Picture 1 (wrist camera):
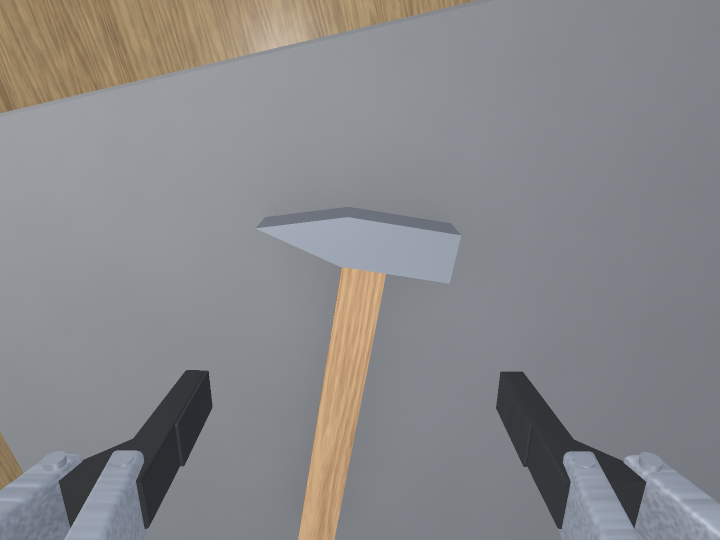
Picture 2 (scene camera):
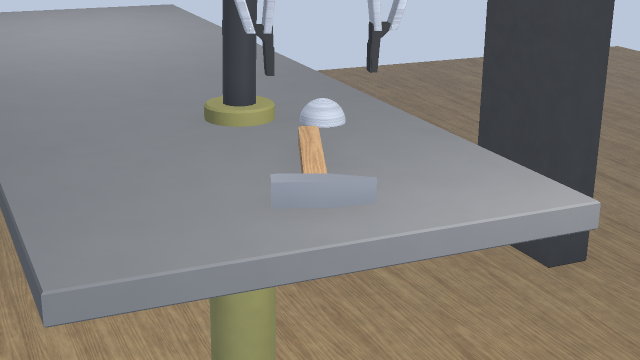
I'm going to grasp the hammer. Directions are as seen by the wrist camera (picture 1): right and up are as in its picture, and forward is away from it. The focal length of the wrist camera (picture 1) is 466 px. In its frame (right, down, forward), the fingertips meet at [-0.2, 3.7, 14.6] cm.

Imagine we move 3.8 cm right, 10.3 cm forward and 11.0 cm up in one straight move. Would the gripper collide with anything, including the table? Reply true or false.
true

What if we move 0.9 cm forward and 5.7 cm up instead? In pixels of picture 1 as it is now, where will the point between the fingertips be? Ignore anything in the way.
[355, 212]

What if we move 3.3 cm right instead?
[461, 389]

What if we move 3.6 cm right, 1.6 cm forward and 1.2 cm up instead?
[459, 342]

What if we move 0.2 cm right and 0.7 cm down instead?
[359, 412]
